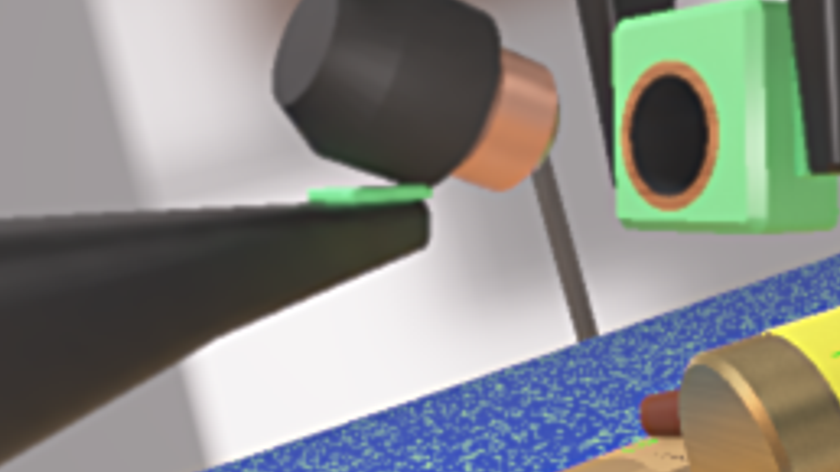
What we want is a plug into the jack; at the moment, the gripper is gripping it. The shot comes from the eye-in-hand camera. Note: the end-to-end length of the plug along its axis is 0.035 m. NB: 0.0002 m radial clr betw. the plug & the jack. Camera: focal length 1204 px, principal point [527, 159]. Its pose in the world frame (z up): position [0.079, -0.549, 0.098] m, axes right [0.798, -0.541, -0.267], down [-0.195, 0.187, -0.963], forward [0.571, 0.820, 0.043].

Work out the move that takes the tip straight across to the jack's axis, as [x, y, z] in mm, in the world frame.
[0.1, 4.1, 0.7]

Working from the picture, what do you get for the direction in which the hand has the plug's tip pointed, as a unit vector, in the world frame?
[0.87, 0.06, -0.48]

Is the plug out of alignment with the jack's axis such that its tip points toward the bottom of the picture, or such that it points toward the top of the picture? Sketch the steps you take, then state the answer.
Tip at [530, 133]
30 mm back along its center line: [336, 55]
If it were straight, that would be at [325, 131]
The difference has a component of 76.7 px toward the top of the picture
At about 8.19 px/mm, that's 76.7 / 8.19 = 9.4 mm
Its rear end leans asin(9.4 / 30) = 18° that way, so its tip points toward the bottom of the picture
Answer: Down

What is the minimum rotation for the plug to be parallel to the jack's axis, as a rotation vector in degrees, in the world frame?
[-1, -18, -3]

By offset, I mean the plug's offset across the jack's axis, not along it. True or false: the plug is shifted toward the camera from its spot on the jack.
True

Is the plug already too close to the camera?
Yes

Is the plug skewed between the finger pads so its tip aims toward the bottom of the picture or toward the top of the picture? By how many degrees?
18° down

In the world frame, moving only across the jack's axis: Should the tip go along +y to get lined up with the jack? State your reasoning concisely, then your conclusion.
Move toward the bottom of the picture ≈ 0.2 mm, along [-0.19, 0.21, -0.96]
Move to the far side ≈ 4.2 mm, along [0.04, 0.98, 0.20]
y: 0.2 × 0.21 + 4.2 × 0.98 = 4.2 mm
Answer: Yes

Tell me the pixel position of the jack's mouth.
[667, 135]

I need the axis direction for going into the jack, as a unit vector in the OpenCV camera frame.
[0.83, -0.01, 0.55]

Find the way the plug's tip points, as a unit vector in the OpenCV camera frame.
[0.79, 0.31, 0.53]

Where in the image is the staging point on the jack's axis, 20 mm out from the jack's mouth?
[559, 134]

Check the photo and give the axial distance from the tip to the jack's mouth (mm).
27.7

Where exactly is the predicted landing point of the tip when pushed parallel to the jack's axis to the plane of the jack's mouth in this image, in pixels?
[685, 134]
